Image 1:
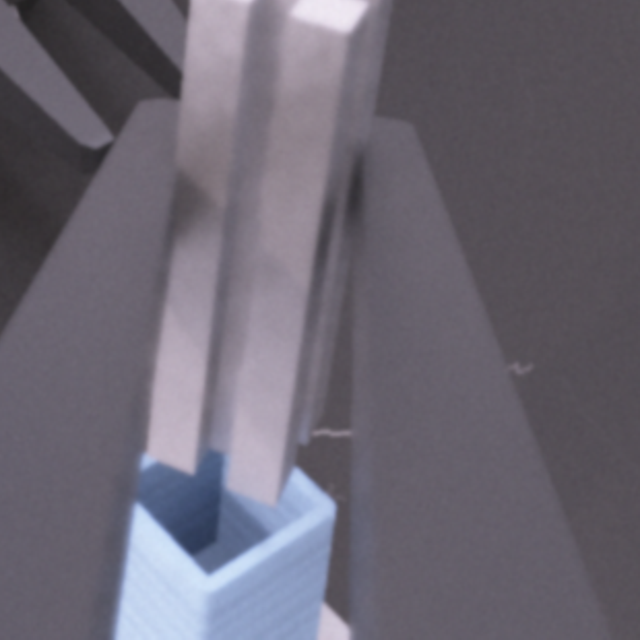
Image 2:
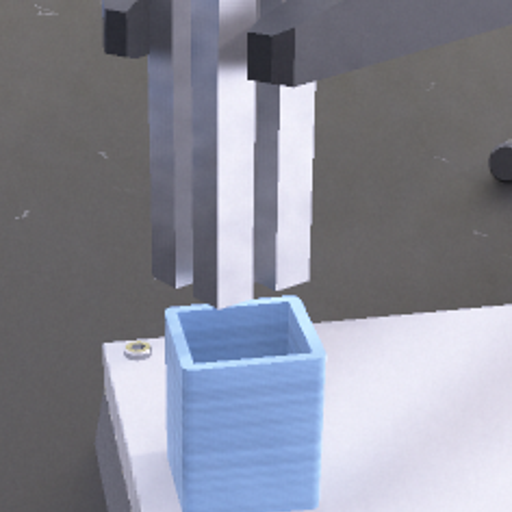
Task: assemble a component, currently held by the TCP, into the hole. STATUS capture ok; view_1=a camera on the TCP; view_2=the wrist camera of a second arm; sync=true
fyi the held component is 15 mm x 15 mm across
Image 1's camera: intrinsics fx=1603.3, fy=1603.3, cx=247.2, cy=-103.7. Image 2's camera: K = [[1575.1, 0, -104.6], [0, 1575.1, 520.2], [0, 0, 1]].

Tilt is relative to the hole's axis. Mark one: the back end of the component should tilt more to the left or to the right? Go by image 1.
left
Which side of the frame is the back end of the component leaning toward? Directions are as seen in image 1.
Right
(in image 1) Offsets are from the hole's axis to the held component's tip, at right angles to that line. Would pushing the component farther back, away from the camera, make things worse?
Yes
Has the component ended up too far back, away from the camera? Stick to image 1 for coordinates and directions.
Yes
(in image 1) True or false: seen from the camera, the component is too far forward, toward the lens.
False
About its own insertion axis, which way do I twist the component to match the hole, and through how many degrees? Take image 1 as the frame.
Clockwise, through 27.5 degrees.
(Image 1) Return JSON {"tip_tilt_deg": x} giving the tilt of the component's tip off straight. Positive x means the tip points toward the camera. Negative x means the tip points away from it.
{"tip_tilt_deg": -2.2}
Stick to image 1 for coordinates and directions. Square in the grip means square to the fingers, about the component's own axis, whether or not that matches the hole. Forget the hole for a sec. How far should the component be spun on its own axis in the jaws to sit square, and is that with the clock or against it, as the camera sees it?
18.6 degrees against the clock
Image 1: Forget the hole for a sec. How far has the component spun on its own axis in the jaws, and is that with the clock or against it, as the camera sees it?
18.6 degrees with the clock
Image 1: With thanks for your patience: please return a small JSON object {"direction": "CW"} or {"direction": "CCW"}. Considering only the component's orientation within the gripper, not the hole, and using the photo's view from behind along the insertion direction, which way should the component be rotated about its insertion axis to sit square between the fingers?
{"direction": "CCW"}
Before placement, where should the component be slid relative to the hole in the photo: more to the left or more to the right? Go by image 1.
It should be slid more to the left.
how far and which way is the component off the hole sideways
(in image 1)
1 mm right
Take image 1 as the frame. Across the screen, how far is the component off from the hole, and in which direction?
1 mm to the right
